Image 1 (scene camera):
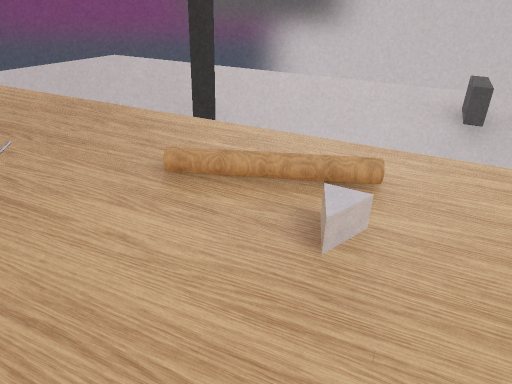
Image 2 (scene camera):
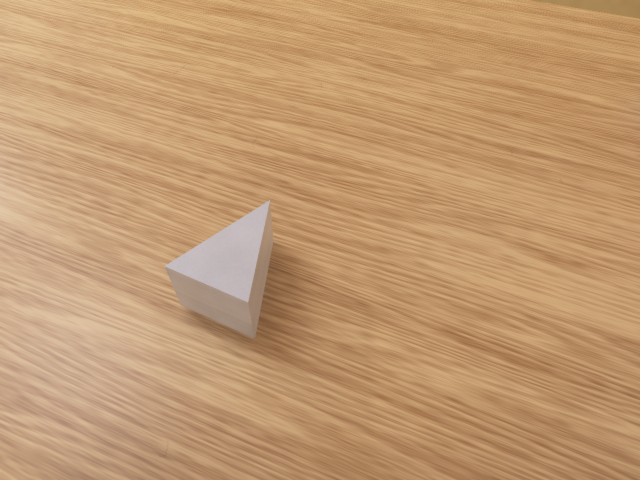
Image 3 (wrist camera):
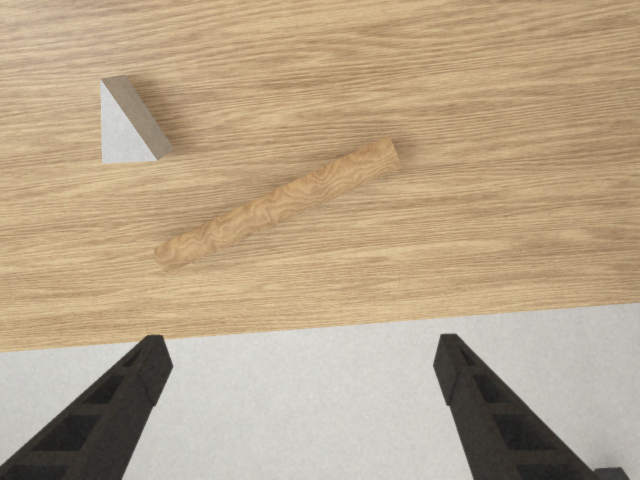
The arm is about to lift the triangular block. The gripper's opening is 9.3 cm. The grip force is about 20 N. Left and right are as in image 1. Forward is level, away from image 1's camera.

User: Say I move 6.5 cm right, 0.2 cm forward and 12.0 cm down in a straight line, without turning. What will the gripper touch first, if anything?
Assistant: Nothing
